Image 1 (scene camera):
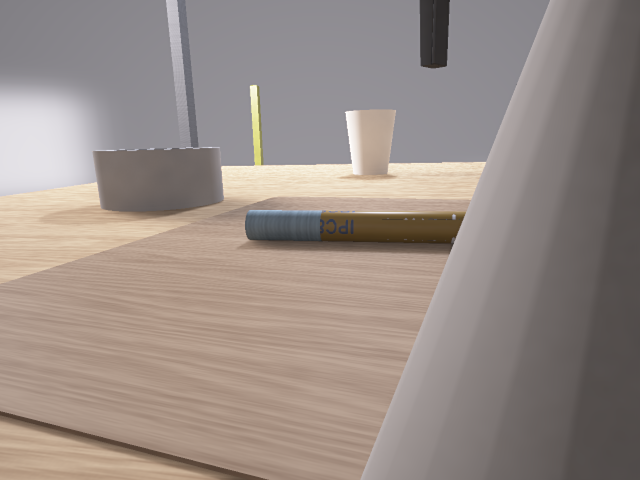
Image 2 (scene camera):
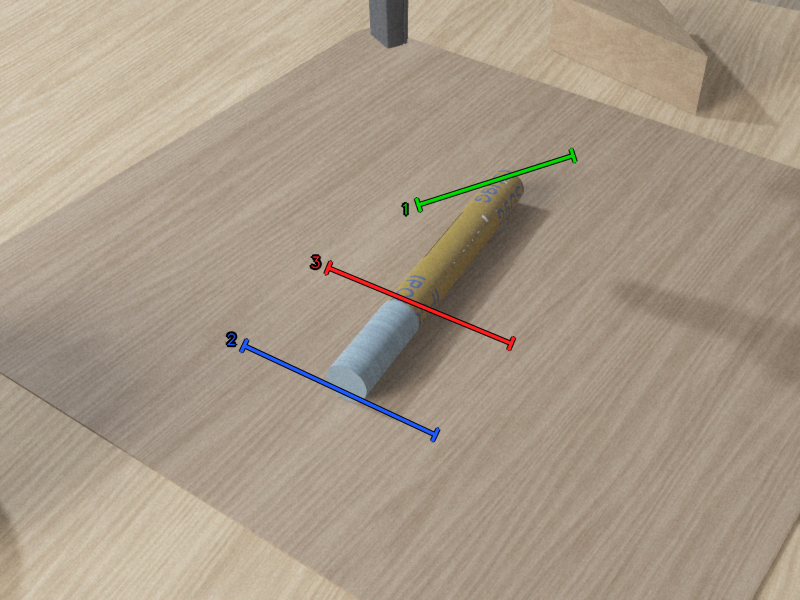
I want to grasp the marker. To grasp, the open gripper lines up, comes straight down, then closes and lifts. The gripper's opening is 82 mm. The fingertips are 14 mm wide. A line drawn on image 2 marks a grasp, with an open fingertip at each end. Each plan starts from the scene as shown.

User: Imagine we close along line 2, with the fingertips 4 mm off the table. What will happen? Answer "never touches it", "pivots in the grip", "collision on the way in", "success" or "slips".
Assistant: success

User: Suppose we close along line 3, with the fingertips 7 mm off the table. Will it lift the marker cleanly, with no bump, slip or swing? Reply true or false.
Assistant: true

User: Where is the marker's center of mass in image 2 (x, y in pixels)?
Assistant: (435, 274)
